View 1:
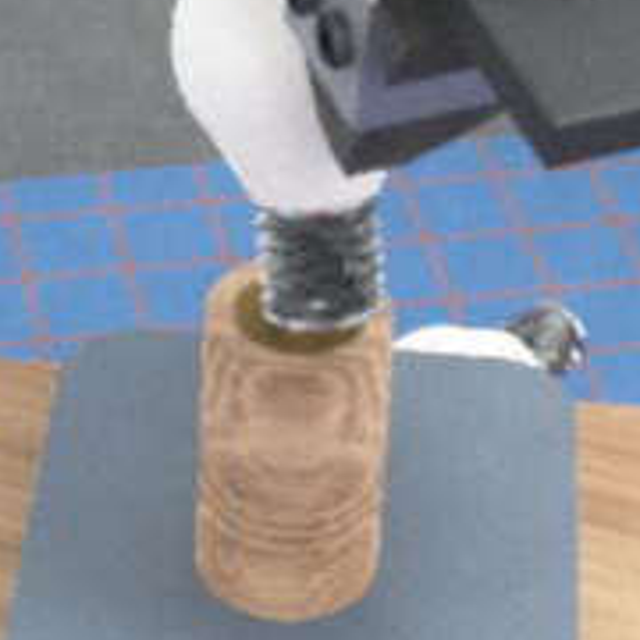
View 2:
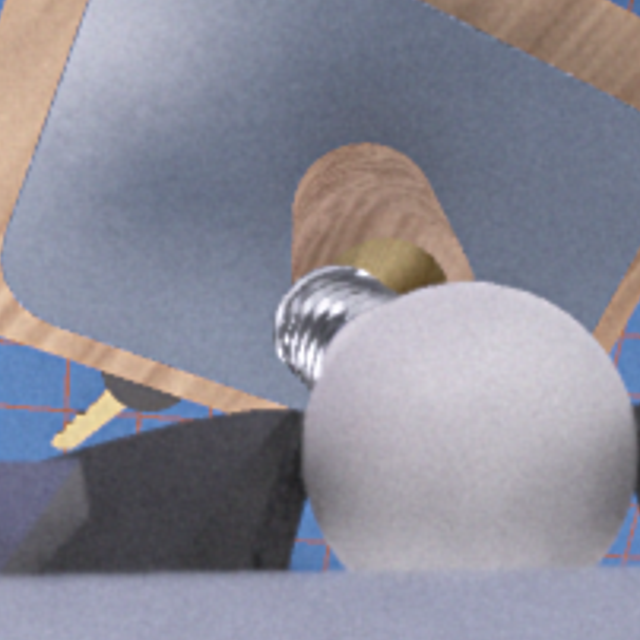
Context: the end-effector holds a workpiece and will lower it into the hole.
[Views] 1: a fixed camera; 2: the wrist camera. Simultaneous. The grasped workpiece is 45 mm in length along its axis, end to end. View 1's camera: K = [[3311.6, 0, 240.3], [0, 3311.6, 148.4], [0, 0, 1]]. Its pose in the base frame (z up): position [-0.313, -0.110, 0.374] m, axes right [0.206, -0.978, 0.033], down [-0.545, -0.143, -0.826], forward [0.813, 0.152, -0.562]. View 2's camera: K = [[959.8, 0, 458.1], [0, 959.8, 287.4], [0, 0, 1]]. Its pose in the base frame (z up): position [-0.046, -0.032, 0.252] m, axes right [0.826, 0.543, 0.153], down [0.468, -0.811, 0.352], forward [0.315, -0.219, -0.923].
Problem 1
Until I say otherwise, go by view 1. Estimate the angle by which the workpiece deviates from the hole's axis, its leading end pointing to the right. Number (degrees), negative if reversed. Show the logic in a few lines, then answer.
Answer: Leading end at [325, 313]
20 mm back along its center line: [310, 139]
If it were straight, that would be at [333, 164]
The difference has a component of 24.7 px to the left
At about 9.23 px/mm, that's 24.7 / 9.23 = 2.7 mm
Its tail end leans asin(2.7 / 20) = 8° that way, so its leading end points to the right
=> +8
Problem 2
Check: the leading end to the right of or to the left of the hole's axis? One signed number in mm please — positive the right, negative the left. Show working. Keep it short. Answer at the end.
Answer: Leading end at [325, 313], hole at [299, 312]
Gap along the axis ≈ 4.4 mm
Pushed straight in, it lands at [323, 345]
Its miss has a component of 25.3 px to the right
Scale that way ≈ 8.91 px/mm
Offset = 25.3 / 8.91 = 2.8 mm
=> +2.8
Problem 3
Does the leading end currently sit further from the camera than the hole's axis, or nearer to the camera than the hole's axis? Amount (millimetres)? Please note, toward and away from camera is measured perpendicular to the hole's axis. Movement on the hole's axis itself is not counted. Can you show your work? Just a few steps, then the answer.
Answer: View 1: leading end at [325, 313], hole at [299, 312]
View 2: leading end at [330, 320], hole at [384, 301]
Let g be the gap along the axis, d the offset away from view 1's camera, and s the offset to the right in view 1
s ≈ 2.8 mm
In view 1 it looks 0.0 mm out along the axis: 0.8 g + 0.6 d = 0.0
In view 2 it looks -6.4 mm across the axis (right is positive): 0.82 d - 0.57 s = -6.4
Solving: g = 4.4 mm, d = -5.9 mm
=> nearer, 5.9 mm
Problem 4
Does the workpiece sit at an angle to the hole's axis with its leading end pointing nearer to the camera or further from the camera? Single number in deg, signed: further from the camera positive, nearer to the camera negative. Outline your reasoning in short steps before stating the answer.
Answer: If it were straight, the workpiece would be seen about 53° from end-on
It's seen about 72° from end-on
Its tail end leans 72 - 53 = 19° further from the camera, so its leading end points nearer to the camera
=> -19
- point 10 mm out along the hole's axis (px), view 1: [303, 240]
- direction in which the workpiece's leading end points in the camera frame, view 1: [0.09, 0.96, 0.25]
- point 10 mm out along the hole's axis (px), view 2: [392, 335]
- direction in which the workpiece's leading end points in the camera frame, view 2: [-0.49, -0.32, 0.81]
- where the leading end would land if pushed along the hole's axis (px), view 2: [329, 306]
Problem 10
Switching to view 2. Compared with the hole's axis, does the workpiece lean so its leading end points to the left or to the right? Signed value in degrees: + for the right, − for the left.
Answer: -20
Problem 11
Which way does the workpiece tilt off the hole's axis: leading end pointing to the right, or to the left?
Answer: left
